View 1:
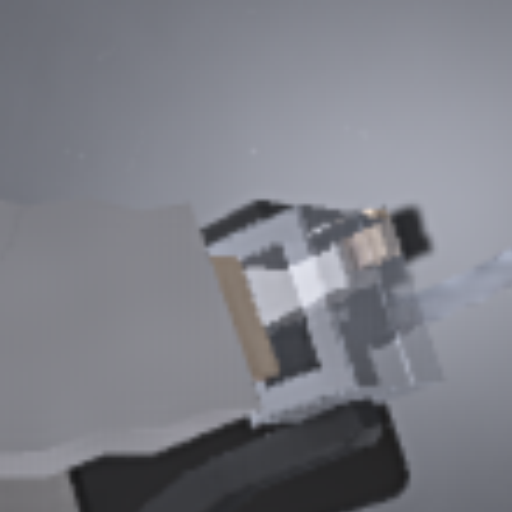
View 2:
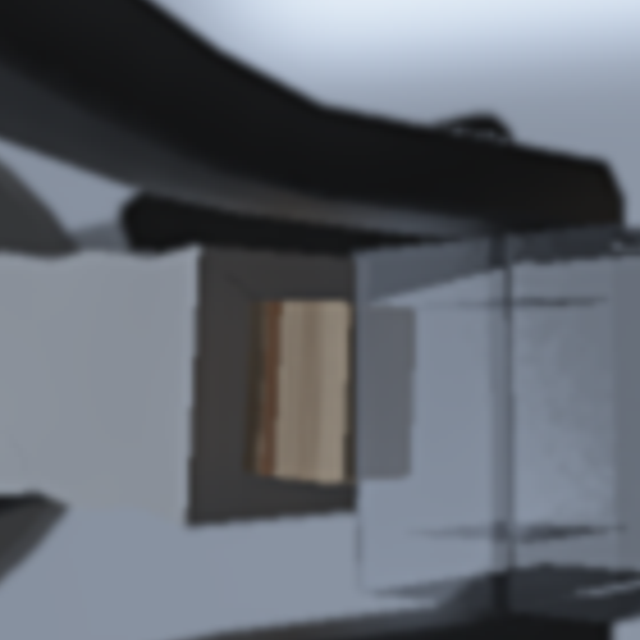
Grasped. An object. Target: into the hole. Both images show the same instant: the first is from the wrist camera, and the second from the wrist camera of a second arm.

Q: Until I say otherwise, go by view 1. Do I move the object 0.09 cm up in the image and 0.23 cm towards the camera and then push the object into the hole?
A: Not yet. That move goes the wrong way. Tilt the object's rear end 2.9 degrees up in the image, pivoting on its leading end. Move the object 0.09 cm up in the image and 0.23 cm away from the camera. Then push it straight in.
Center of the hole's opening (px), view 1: (273, 315)
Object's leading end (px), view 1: (239, 323)
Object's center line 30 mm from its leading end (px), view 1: (43, 340)
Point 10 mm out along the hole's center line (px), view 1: (222, 314)
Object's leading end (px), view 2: (380, 392)
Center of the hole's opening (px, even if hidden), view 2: (452, 417)
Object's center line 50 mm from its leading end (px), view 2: (36, 371)
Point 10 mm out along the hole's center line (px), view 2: (360, 417)
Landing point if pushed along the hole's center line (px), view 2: (478, 391)
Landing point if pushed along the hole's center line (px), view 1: (292, 324)
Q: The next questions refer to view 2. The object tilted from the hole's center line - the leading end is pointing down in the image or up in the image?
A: Down
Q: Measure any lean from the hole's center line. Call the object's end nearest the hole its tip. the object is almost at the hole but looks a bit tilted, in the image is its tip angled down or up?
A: its tip is angled down.
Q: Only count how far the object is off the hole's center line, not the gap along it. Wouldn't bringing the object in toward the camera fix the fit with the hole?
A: Yes
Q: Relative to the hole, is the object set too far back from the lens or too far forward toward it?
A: Too far back from the lens, 1.8 mm.
